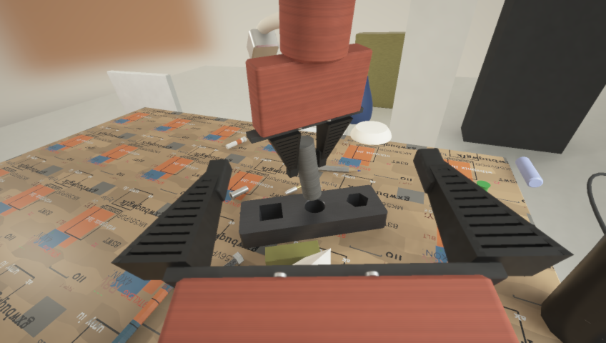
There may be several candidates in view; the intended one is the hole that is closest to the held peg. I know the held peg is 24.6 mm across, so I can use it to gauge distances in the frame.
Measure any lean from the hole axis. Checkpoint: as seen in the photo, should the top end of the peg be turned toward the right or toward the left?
right

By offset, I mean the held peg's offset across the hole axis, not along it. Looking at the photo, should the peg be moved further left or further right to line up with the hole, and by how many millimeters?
Further right, 3.2 mm

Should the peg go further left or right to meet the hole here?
right

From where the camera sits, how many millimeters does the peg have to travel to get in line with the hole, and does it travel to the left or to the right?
3.2 mm, to the right

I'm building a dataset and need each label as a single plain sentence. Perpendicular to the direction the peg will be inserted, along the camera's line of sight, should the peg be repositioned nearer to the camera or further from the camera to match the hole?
It should be repositioned nearer to the camera.

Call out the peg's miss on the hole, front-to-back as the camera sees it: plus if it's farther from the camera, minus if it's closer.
+5.1 mm

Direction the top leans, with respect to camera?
Toward the camera.
